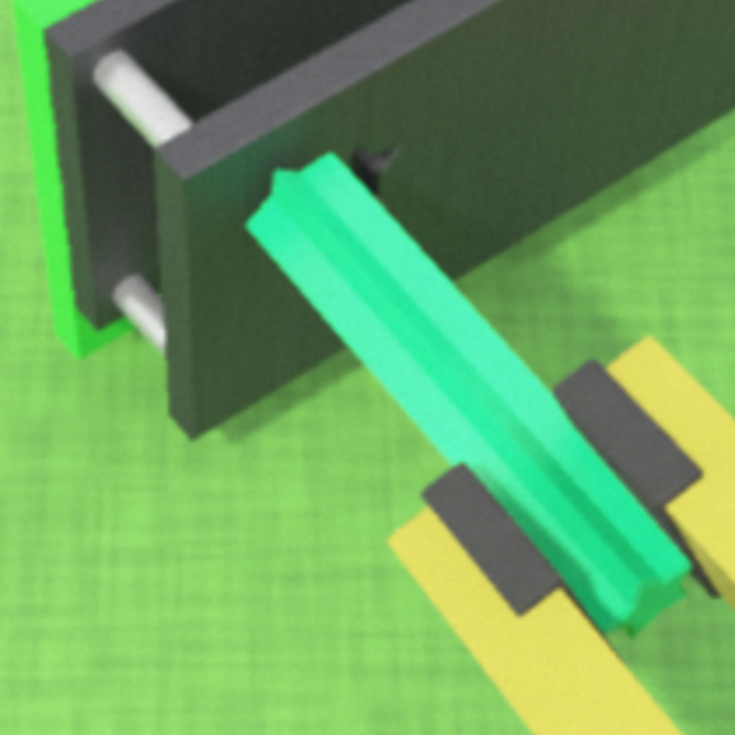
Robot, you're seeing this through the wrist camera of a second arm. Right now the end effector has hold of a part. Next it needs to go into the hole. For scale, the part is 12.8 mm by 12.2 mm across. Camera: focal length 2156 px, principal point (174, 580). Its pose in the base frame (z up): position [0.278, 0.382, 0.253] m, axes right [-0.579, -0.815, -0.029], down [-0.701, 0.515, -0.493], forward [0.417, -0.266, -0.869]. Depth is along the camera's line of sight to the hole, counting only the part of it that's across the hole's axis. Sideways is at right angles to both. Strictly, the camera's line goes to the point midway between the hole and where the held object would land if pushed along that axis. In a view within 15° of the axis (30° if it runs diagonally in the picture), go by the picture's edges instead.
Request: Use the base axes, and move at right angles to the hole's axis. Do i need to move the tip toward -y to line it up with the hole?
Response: yes

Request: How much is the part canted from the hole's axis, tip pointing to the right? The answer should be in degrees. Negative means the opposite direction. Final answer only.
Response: 2

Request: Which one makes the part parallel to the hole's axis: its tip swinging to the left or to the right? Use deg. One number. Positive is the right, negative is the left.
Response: -2
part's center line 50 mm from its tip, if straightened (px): (572, 485)

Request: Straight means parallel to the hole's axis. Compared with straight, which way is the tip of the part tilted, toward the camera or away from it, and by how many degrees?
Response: Away from the camera, 4°

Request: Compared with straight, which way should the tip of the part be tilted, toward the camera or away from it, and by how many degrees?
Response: Toward the camera, 4°
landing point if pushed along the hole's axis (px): (284, 185)

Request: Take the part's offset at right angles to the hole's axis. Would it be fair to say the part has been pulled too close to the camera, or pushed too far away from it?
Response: pulled

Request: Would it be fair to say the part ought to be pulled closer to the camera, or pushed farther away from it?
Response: pushed

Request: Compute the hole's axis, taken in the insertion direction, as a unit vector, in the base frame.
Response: [1.00, 0.00, 0.00]
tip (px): (292, 194)

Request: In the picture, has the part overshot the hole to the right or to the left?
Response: It has overshot to the left.

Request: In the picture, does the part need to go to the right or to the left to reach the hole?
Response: It needs to go to the right.

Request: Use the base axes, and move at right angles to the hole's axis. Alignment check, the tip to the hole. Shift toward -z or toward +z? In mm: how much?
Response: -z, 7.5 mm
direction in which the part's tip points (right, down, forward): [-0.53, -0.71, 0.47]
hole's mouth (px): (355, 183)

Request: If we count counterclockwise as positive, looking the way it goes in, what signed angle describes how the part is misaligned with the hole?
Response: 22°

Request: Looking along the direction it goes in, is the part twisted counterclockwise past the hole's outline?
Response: Yes.
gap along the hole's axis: 1.7 mm

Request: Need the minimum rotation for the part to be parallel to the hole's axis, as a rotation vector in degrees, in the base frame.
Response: [0, -2, 3]
